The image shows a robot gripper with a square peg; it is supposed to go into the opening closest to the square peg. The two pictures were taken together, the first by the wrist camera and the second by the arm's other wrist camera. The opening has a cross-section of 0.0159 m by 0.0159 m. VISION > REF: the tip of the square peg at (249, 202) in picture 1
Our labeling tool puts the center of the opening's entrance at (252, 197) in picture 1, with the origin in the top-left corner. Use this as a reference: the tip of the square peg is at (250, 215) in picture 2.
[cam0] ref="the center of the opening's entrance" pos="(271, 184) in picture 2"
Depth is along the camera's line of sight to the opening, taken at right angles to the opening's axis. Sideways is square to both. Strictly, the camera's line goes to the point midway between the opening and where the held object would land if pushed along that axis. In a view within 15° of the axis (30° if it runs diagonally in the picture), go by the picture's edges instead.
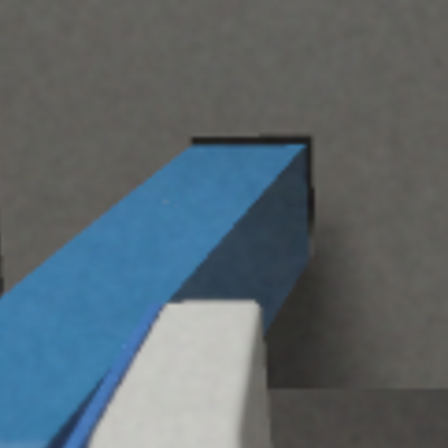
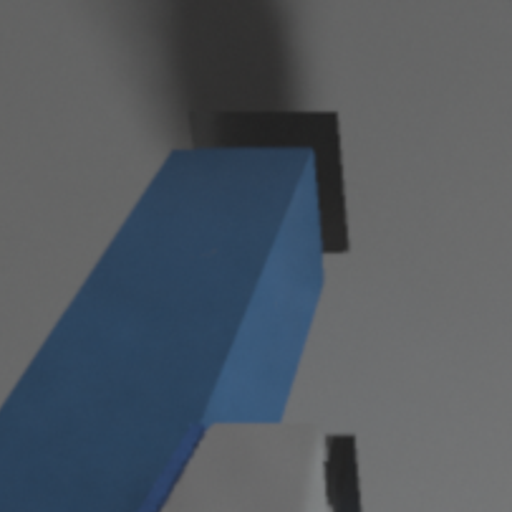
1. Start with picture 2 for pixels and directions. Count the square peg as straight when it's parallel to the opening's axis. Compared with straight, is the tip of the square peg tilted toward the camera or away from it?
The tip is tilted 2° away from the camera.
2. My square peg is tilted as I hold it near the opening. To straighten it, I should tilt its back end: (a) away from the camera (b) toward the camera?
a
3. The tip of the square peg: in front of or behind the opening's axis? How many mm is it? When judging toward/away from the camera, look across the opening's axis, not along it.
1 mm behind
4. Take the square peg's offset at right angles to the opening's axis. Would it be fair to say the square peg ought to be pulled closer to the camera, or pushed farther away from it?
pulled
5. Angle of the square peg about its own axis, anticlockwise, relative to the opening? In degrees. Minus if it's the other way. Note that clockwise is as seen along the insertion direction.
0
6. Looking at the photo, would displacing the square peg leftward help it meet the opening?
No
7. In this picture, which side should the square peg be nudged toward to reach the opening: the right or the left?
It should be nudged toward the right.
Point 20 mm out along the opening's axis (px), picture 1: (220, 227)
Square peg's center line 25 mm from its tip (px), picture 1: (204, 253)
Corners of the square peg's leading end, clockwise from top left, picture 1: (193, 150), (302, 148), (305, 255), (199, 256)
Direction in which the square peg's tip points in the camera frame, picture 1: [0.03, -0.37, 0.93]
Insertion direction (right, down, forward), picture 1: [0.03, -0.33, 0.94]
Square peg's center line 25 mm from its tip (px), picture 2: (210, 302)
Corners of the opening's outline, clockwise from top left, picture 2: (188, 112), (337, 111), (349, 252), (207, 253)
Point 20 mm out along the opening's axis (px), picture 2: (243, 254)
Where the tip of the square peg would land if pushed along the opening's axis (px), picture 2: (261, 190)
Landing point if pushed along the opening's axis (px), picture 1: (261, 192)
